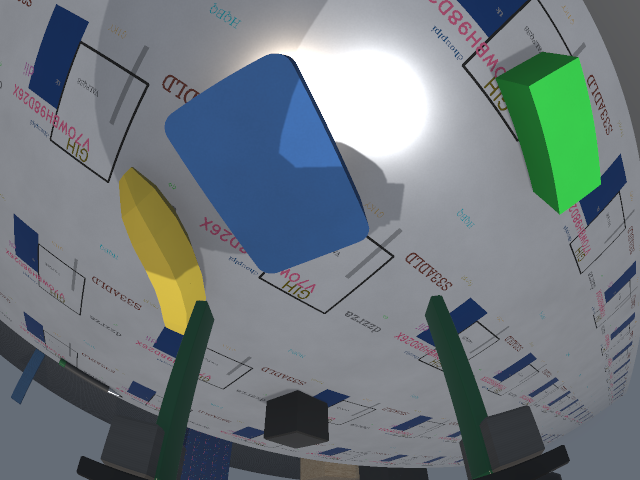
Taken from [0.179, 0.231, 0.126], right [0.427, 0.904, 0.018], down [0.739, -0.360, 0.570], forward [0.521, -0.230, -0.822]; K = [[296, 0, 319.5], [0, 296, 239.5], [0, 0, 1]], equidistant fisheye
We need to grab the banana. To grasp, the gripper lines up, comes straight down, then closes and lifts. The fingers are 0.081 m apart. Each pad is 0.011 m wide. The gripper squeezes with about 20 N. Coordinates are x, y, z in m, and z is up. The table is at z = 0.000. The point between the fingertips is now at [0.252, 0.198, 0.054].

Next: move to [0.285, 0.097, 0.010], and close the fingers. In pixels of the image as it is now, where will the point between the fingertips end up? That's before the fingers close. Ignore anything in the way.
[202, 330]

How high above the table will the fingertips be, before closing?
0.010 m

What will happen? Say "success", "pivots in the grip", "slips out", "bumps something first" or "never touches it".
slips out

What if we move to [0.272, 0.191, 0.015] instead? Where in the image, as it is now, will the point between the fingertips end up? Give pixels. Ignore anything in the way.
[321, 279]

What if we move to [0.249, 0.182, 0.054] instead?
[275, 316]
